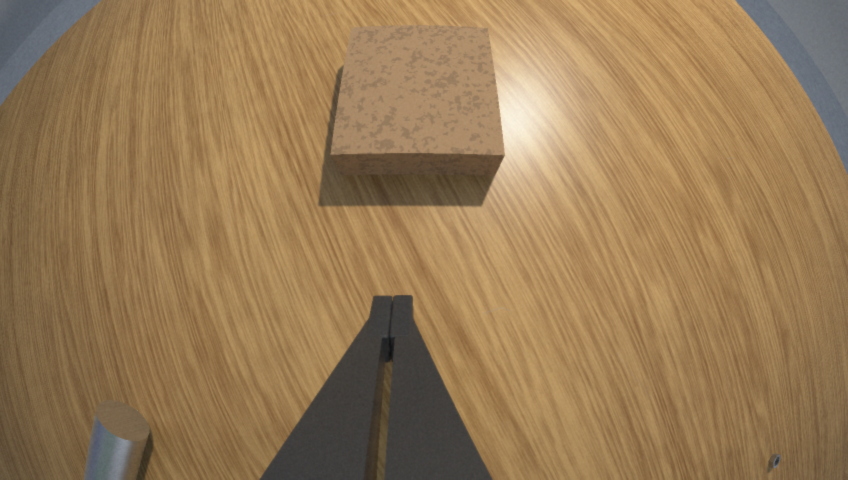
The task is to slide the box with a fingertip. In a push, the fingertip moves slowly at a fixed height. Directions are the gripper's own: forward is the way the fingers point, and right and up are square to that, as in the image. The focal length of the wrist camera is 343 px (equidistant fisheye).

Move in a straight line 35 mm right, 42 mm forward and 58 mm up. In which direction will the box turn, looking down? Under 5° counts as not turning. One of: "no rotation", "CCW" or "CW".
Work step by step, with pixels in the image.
The push goes from (393, 307) to (471, 140).
In the image, it goes mostly up.
The center of mass is at (418, 92).
The push's line passes right of the center of mass.
Pushing up, right of the center of mass, turns it counterclockwise.
Answer: CCW

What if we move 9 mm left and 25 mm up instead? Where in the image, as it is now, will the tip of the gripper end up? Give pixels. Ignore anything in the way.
(363, 248)
